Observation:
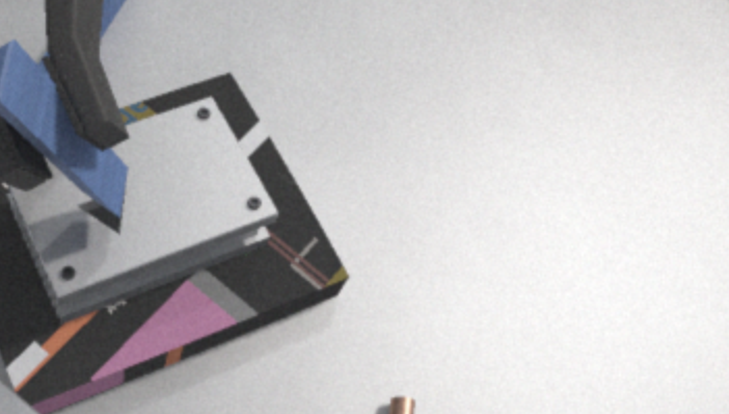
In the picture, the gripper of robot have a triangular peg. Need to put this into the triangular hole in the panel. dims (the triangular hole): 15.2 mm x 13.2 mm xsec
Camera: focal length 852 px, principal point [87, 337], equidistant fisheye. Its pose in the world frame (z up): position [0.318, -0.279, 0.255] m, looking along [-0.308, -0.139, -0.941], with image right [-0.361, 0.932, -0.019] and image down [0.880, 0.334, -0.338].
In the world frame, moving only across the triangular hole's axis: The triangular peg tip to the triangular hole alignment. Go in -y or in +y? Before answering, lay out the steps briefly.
Move right ≈ -1.1 mm, along [-0.35, 0.94, 0.00]
Move away from the camera ≈ 0.4 mm, along [-0.94, -0.35, 0.00]
y: -1.1 × 0.94 + 0.4 × -0.35 = -1.2 mm
So: -y

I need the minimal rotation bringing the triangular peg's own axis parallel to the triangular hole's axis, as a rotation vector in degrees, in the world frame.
[-17, -13, 0]

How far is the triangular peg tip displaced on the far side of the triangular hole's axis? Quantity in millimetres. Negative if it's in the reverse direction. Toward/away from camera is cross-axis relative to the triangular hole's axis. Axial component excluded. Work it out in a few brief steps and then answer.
Tip at [110, 193], triangular hole at [107, 208]
Gap along the axis ≈ 9.9 mm
Pushed straight in, it lands at [110, 210]
Its miss has a component of 1.3 px towards the camera
Scale that way ≈ 3.04 px/mm
Offset = 1.3 / 3.04 = 0.4 mm
So: -0.4

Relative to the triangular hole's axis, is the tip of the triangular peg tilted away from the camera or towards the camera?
Away

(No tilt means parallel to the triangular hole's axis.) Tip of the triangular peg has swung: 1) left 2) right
2

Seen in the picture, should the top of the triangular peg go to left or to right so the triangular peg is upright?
right

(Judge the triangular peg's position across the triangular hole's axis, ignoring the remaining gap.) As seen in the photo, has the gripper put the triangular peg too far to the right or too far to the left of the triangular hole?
It has put it too far to the right.
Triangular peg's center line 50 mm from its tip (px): [34, 115]
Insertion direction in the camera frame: [0.02, 0.34, 0.94]
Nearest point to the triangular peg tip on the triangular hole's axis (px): [107, 191]
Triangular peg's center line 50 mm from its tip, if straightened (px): [112, 86]
